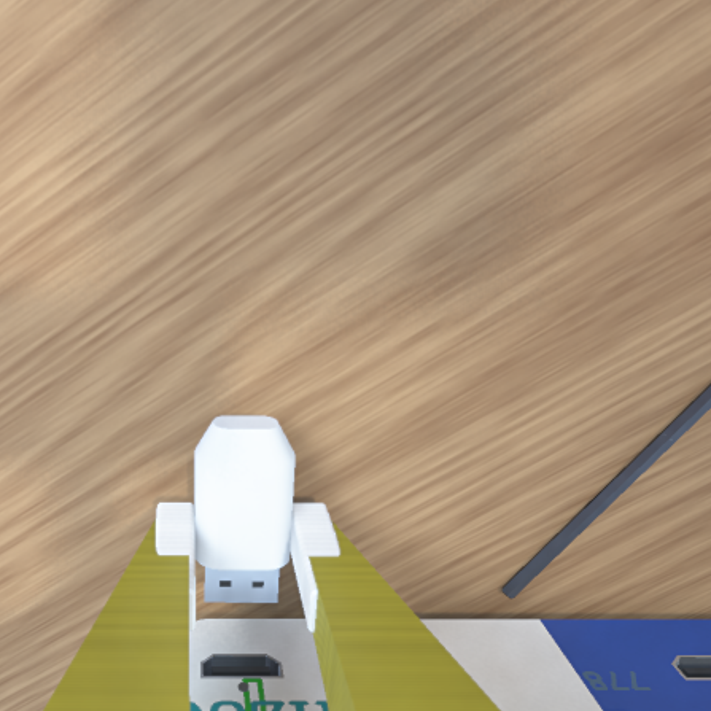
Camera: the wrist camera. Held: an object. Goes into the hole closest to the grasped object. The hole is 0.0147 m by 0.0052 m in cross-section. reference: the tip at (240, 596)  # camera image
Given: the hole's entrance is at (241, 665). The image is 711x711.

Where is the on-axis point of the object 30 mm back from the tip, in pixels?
(244, 454)
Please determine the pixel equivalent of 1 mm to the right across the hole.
5.2
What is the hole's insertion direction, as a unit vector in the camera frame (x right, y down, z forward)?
[0.00, 0.94, 0.35]
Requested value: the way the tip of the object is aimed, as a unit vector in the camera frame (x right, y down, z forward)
[0.00, 0.96, 0.29]
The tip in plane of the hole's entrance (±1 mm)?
no
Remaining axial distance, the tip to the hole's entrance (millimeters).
11.3 mm
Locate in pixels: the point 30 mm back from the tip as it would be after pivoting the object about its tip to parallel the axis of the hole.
(244, 459)
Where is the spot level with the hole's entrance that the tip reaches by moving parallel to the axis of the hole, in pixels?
(238, 642)
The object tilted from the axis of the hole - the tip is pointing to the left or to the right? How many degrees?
right, 0.1°
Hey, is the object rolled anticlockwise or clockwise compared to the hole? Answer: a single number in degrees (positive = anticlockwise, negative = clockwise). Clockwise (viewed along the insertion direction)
-0.5
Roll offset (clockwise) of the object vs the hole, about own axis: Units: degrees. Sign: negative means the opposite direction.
0.5
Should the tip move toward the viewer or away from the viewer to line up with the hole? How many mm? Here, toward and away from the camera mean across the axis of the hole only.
toward, 6.2 mm
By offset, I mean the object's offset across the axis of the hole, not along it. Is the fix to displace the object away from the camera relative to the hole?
No
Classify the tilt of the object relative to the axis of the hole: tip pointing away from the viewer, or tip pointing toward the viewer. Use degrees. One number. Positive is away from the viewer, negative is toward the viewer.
-3.8
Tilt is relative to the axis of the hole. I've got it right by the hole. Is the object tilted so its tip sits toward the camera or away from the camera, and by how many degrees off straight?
Tip toward the camera, 3.8°
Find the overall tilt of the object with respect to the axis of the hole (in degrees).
3.8°
